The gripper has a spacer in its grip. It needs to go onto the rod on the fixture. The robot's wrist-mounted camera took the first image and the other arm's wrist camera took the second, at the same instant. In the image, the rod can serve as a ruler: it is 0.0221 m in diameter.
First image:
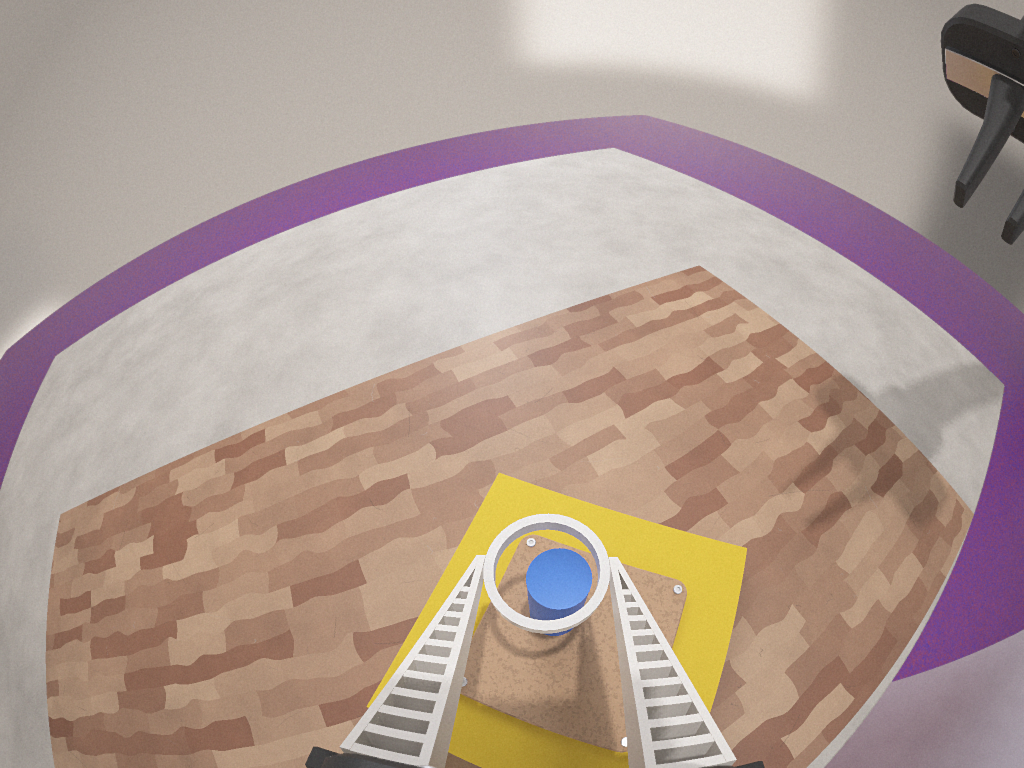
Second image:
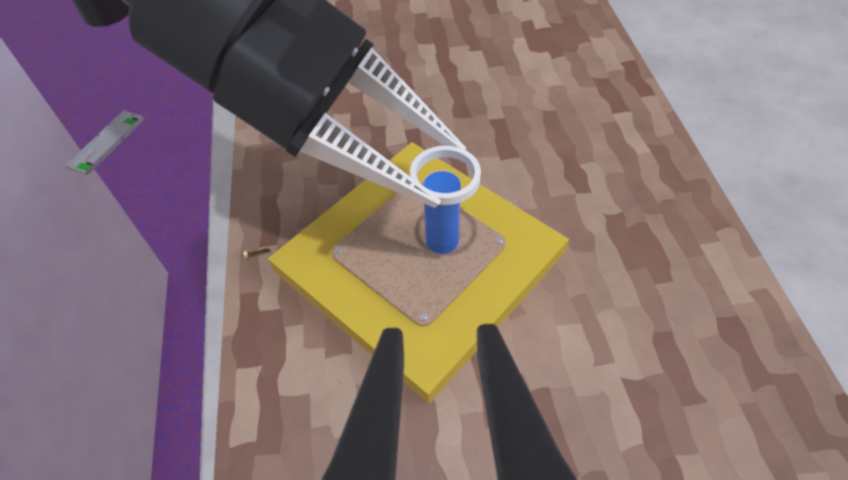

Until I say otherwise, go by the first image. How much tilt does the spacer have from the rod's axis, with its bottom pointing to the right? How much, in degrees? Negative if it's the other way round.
0

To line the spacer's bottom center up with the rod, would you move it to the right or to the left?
Right

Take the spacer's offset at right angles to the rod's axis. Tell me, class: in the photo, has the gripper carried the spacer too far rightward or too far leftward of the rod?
It has carried it too far leftward.
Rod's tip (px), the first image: [559, 578]
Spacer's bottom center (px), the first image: [546, 575]
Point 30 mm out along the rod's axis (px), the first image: [563, 545]
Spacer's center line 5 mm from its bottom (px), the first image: [546, 570]
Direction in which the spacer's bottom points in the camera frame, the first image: [0.06, 0.69, 0.72]
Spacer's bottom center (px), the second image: [445, 178]
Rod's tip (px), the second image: [441, 184]
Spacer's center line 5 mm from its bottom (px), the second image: [445, 172]
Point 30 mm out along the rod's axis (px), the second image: [441, 147]
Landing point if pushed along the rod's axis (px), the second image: [445, 180]
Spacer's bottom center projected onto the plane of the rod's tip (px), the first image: [546, 576]
